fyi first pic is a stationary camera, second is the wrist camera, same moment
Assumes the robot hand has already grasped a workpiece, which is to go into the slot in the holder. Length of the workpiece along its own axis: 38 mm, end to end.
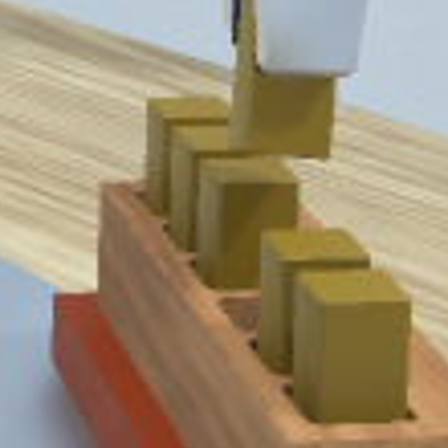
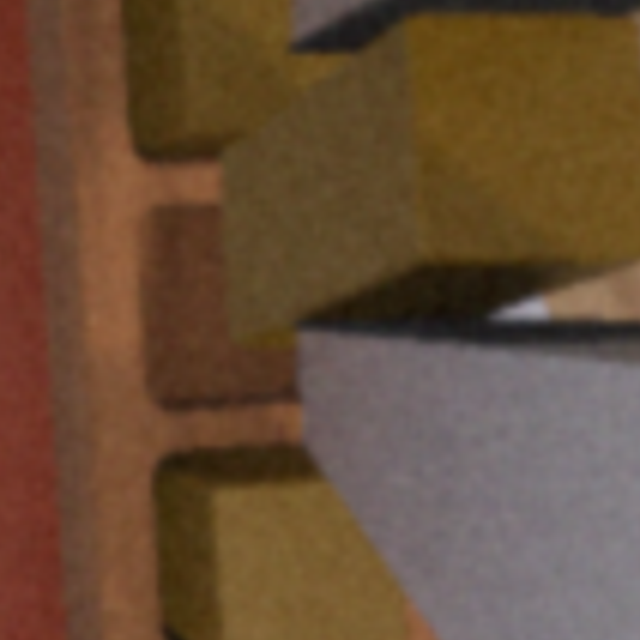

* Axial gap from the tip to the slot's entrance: 26.9 mm
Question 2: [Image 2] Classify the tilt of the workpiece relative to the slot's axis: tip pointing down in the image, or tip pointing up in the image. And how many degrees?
Down, 9 degrees
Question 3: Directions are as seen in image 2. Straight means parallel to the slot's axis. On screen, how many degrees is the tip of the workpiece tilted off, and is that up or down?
9°, down
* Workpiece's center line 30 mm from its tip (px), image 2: (477, 164)
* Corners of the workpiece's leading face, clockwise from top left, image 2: (217, 149), (406, 149), (420, 344), (229, 348)
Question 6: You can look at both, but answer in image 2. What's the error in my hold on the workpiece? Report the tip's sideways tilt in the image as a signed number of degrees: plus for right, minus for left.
-5°
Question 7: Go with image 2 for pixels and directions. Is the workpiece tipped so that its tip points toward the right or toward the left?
Its tip points toward the left.
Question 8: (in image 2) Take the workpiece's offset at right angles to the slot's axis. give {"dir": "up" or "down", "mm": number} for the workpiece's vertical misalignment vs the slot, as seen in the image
{"dir": "up", "mm": 4.3}
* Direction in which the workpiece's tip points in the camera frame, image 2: [-0.21, 0.17, 0.96]
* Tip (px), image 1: (278, 151)
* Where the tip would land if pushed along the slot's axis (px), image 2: (243, 253)
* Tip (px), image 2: (319, 247)
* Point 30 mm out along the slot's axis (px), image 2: (328, 305)
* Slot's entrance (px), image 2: (242, 303)
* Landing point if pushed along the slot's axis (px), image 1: (272, 304)
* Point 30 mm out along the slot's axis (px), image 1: (283, 141)
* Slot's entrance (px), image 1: (277, 313)
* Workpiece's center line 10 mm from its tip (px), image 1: (283, 93)
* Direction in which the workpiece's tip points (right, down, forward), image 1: [-0.10, 0.99, -0.08]
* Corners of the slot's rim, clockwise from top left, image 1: (213, 297), (313, 294), (342, 329), (239, 332)
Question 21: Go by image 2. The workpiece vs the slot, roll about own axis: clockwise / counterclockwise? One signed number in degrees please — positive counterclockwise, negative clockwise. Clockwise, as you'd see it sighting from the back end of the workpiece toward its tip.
-2
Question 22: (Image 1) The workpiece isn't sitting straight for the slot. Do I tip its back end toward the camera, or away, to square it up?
Toward
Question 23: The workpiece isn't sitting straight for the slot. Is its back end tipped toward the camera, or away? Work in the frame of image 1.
Away
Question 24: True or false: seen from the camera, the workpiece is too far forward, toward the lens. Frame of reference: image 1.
False
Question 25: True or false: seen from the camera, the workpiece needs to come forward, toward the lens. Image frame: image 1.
True
